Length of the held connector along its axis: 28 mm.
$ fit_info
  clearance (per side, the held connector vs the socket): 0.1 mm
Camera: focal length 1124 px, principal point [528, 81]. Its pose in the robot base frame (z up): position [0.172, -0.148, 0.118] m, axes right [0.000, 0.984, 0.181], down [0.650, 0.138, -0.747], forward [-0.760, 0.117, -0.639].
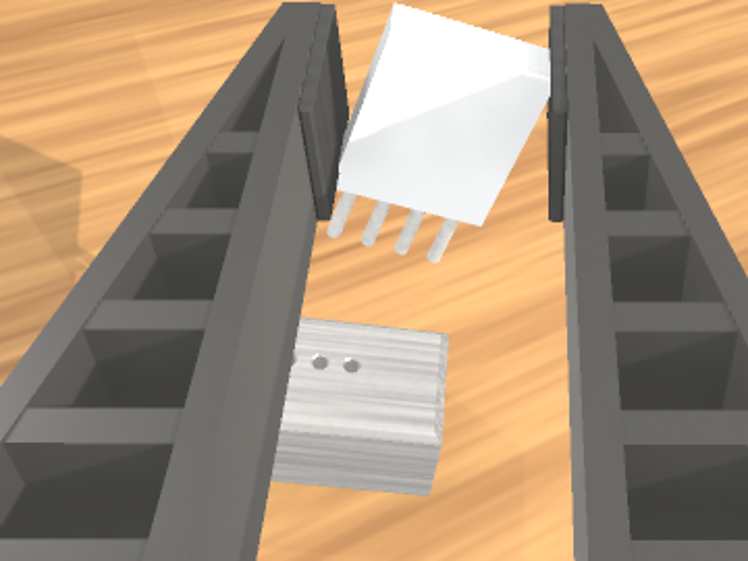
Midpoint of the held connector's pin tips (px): [384, 245]
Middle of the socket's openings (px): [304, 360]
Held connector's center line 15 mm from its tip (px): [429, 144]
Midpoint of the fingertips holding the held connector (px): [445, 60]
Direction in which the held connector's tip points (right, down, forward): [-0.36, 0.71, 0.60]
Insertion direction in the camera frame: [-0.18, 0.75, 0.64]
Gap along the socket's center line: 1.9 cm
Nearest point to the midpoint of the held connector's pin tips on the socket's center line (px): [314, 248]
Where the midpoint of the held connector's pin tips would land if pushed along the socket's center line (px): [367, 354]
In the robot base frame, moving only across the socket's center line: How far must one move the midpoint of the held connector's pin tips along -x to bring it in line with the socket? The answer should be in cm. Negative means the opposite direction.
-0.2
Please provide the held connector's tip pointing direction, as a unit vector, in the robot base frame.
[0.01, -0.19, -0.98]
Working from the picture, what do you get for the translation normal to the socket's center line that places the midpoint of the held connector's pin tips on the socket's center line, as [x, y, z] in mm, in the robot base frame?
[1.6, -6.8, 0.0]
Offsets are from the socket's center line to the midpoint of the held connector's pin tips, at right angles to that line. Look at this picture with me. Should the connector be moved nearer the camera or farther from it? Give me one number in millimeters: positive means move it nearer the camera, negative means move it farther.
+1 mm
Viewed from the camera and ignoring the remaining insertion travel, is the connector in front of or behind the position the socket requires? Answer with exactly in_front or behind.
behind
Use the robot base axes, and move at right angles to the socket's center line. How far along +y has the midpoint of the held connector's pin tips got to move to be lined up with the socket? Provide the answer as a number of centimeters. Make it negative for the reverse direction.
-0.7
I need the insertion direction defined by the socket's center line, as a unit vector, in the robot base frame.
[0.00, 0.00, -1.00]
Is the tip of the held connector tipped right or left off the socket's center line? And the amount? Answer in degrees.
11° left
